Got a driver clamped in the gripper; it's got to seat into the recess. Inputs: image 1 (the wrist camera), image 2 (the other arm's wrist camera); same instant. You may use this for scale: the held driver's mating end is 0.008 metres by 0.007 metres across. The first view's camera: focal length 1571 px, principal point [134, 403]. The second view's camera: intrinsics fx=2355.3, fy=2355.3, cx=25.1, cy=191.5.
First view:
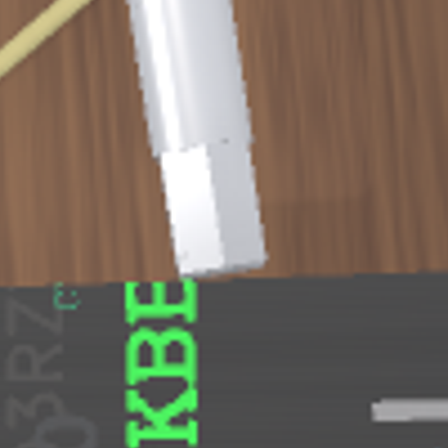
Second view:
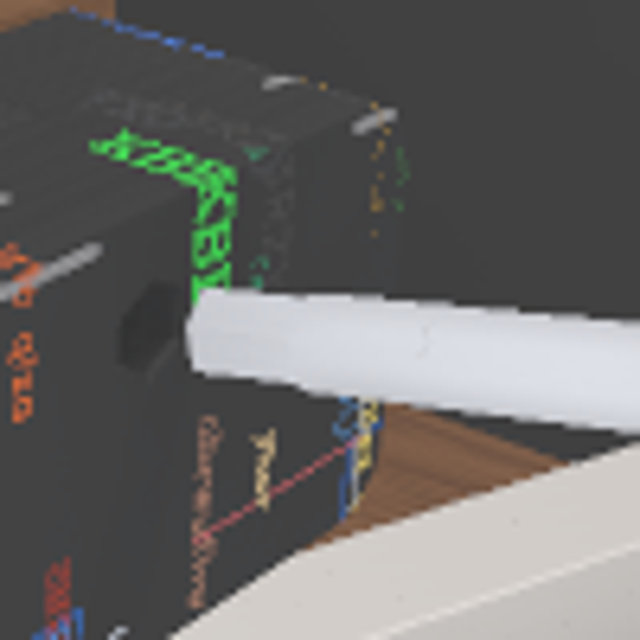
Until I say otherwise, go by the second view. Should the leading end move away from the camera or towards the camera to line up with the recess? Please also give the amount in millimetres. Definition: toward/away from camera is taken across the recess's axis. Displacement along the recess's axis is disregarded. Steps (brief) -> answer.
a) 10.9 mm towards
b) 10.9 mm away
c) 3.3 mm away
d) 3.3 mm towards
The second view: leading end at [206, 330], recess at [151, 331]
The first view: leading end at [222, 274], recess at [270, 306]
Let g be the gap along the axis, d the offset away from the second view's camera, and s the offset downward in the second view
s ≈ -1.7 mm
In the second view it looks 4.2 mm out along the axis: 0.84 g + 0.55 d = 4.2
In the first view it looks -3.7 mm across the axis (right is positive): -0.84 d + 0.55 s = -3.7
Solving: g = 2.8 mm, d = 3.3 mm
Final answer: d
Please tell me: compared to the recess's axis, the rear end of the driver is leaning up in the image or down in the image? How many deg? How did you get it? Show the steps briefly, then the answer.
Leading end at [206, 330]
30 mm back along its center line: [544, 367]
If it were straight, that would be at [520, 456]
The difference has a component of 92.1 px up in the image
At about 13.2 px/mm, that's 92.1 / 13.2 = 7.0 mm
Its rear end leans asin(7.0 / 30) = 13° that way, so its leading end points down in the image
Final answer: 13° up
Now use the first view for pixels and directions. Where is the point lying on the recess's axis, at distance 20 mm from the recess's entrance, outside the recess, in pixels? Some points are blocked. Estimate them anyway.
[263, 63]
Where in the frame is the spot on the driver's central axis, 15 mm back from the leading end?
[193, 87]
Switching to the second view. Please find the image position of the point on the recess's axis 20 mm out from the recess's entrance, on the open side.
[351, 412]
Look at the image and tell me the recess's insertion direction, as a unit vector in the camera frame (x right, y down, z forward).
[-0.74, -0.28, 0.61]
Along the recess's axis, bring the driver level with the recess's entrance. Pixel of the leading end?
[179, 319]
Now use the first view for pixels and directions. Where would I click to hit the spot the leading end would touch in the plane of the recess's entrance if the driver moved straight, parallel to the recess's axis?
[223, 309]
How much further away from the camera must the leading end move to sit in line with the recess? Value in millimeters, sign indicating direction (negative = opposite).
-0.4
